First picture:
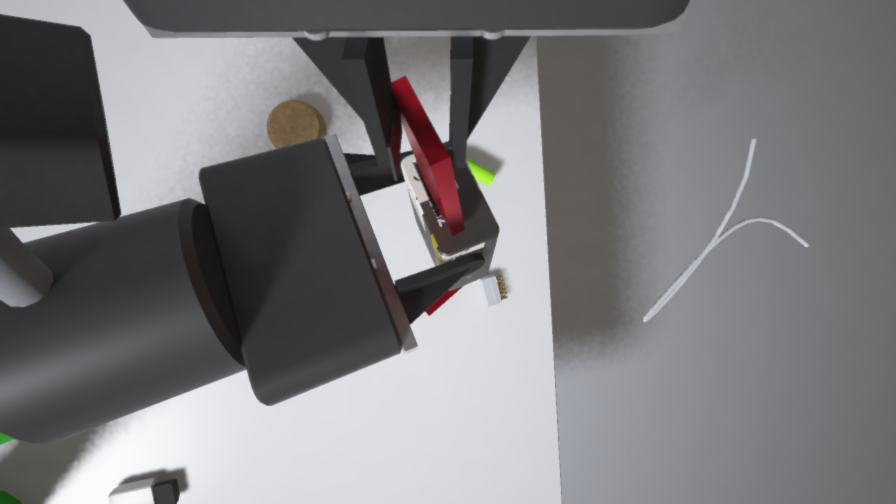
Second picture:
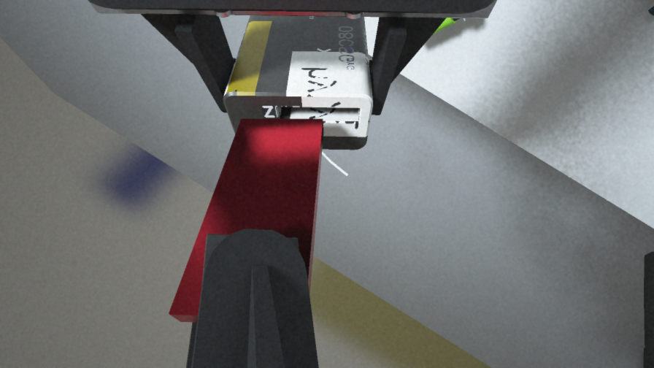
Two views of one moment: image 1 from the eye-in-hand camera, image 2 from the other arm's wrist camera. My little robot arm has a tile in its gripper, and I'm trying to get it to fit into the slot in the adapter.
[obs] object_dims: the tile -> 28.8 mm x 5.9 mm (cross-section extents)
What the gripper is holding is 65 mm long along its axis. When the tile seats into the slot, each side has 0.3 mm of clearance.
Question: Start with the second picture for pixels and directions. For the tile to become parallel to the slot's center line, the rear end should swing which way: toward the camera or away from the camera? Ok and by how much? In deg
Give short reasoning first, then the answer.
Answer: If it were straight, the tile would be seen about 45° from end-on
It's seen about 41° from end-on
Its rear end leans 45 - 41 = 4° toward the camera, so its tip points away from the camera
Answer: 4° away

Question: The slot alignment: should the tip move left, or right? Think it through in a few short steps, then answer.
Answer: Tip at (283, 124), slot at (318, 115)
Gap along the axis ≈ 4.3 mm
Pushed straight in, it lands at (284, 116)
Its miss has a component of 34.4 px left
Scale that way ≈ 2.77 px/mm
Offset = 34.4 / 2.77 = 12.4 mm
Answer: Right

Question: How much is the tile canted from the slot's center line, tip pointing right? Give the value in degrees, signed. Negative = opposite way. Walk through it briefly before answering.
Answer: Tip at (283, 124)
30 mm back along its center line: (268, 191)
If it were straight, that would be at (272, 196)
The difference has a component of 4.4 px left
At about 3.44 px/mm, that's 4.4 / 3.44 = 1.3 mm
Its rear end leans asin(1.3 / 30) = 2° that way, so its tip points right
Answer: 2

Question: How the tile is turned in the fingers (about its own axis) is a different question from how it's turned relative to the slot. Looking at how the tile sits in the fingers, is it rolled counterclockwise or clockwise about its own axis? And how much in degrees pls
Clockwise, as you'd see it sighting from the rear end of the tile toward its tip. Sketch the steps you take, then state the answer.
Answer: Across its tip, its midline runs from (243, 125) to (323, 124)
Square in the fingers, that would run from (242, 109) to (320, 138)
So it's rolled about 27° counterclockwise
Answer: 27° counterclockwise

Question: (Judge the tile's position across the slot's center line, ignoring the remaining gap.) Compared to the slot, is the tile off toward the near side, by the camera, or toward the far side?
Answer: Toward the far side, 2.7 mm.

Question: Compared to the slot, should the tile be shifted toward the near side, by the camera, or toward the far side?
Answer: Toward the near side, 2.7 mm.
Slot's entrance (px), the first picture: (431, 185)
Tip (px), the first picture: (444, 204)
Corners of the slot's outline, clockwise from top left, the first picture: (413, 161), (426, 156), (450, 210), (437, 216)
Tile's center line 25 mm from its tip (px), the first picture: (436, 180)
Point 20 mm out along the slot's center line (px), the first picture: (428, 162)
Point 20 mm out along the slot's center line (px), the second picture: (316, 158)
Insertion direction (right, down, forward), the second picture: [0.02, -0.83, 0.56]
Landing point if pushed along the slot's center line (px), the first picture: (444, 208)

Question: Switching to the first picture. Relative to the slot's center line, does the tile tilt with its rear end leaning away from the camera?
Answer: No

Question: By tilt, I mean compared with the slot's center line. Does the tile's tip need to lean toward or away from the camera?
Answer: It needs to lean toward the camera.

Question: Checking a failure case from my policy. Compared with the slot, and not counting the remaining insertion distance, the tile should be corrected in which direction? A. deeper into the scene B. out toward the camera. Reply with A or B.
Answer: A

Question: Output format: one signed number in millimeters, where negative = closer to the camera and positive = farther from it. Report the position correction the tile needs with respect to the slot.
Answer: 11.9
